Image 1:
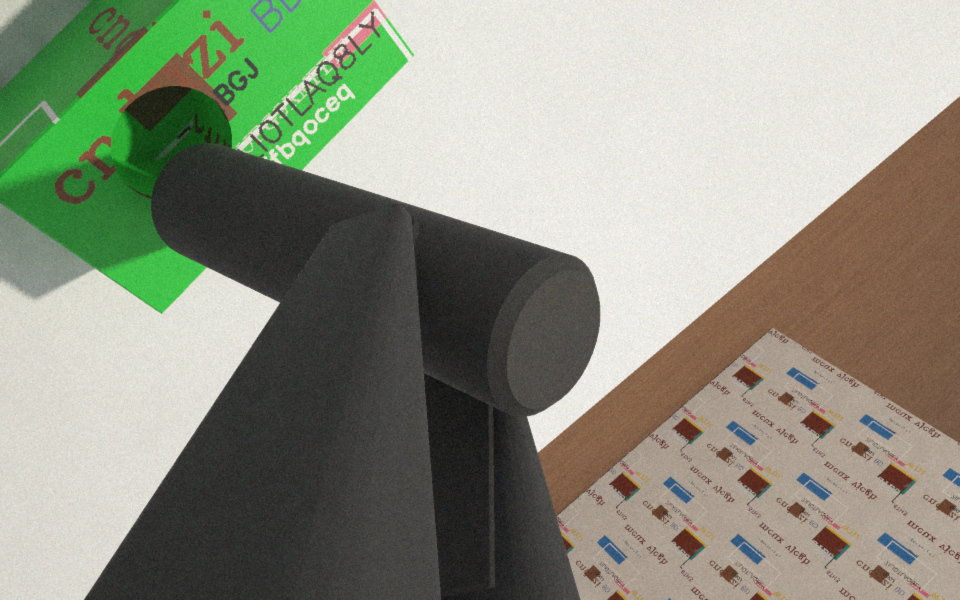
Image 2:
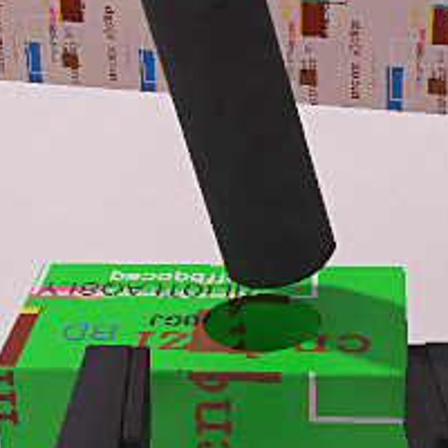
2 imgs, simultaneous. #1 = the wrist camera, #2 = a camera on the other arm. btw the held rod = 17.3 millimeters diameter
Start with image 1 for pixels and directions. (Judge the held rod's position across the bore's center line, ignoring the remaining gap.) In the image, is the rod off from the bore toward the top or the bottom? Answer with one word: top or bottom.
bottom

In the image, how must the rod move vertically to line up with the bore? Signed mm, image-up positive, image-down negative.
+6 mm

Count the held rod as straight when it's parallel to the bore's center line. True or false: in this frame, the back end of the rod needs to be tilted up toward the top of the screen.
False

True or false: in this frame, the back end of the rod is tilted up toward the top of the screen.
True

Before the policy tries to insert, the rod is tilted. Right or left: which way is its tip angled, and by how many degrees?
Left, 12 degrees

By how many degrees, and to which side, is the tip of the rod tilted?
12° to the left

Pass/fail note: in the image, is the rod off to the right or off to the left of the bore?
Off to the right

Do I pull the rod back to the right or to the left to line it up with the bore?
left
